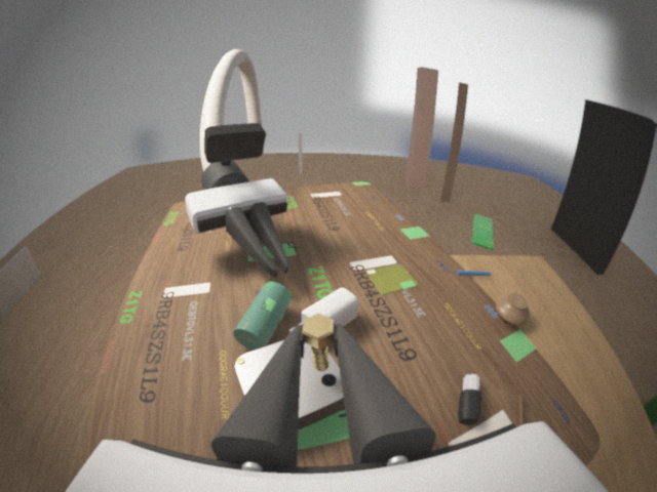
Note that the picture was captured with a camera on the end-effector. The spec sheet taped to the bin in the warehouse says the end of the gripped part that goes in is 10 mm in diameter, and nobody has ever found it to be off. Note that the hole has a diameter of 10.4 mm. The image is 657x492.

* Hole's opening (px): (328, 380)
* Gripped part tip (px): (321, 365)
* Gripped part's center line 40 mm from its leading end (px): (318, 329)
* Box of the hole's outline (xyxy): [321, 373, 336, 386]
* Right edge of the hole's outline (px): (336, 380)
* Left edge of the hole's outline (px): (321, 379)
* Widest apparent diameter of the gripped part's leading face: 15 px
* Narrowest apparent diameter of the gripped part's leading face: 13 px
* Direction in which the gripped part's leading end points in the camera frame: [0.02, 0.82, 0.58]
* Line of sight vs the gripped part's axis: 28.5°
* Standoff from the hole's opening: 0.0116 m
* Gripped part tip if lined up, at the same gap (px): (329, 371)
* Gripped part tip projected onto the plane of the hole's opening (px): (321, 373)

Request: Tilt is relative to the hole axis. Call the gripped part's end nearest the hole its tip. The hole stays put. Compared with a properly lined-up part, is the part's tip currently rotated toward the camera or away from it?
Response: The tip is rotated 2.1° away from the camera.

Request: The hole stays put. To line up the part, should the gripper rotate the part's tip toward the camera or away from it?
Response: Rotate the tip 2.1° toward the camera.

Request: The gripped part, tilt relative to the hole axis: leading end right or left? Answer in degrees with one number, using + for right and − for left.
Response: +2.1

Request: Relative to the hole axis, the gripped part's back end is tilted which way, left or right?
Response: Left

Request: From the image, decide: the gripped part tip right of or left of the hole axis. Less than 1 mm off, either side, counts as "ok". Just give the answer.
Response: Left

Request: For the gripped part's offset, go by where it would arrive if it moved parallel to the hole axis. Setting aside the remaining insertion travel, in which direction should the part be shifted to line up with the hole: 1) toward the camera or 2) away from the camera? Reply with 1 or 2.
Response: 1

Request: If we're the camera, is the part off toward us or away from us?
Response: away from us
